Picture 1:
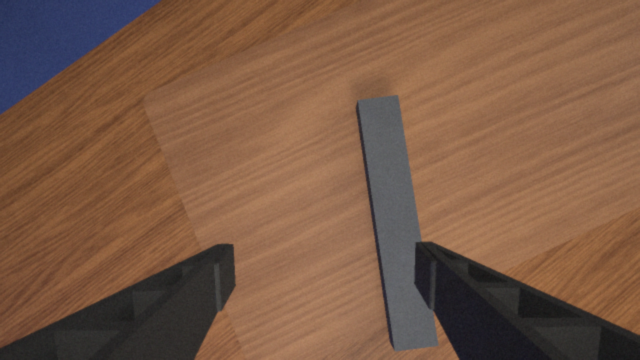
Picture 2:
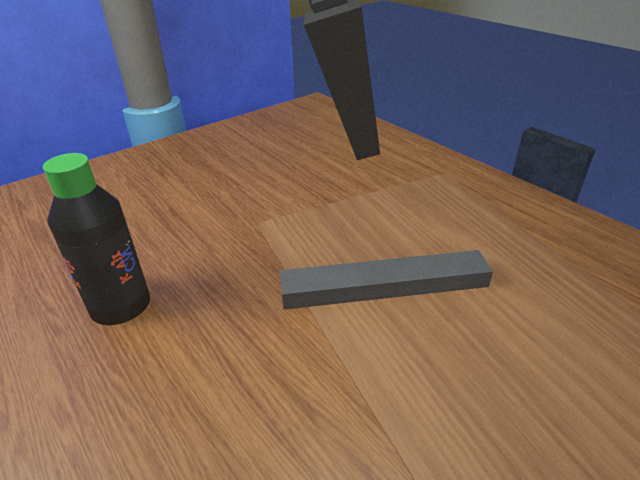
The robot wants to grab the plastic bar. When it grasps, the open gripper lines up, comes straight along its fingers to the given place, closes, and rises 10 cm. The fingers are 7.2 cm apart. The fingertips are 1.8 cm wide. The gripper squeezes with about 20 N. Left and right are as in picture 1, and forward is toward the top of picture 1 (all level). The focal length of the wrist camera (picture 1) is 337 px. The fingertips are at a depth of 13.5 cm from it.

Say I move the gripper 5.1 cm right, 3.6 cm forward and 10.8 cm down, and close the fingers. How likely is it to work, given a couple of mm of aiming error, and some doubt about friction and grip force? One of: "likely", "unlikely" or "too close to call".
likely

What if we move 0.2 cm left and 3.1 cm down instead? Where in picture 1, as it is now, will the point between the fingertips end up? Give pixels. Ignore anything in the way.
[320, 255]

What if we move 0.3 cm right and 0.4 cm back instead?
[331, 273]

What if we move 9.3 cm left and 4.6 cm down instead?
[152, 251]

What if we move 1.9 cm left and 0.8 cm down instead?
[280, 261]
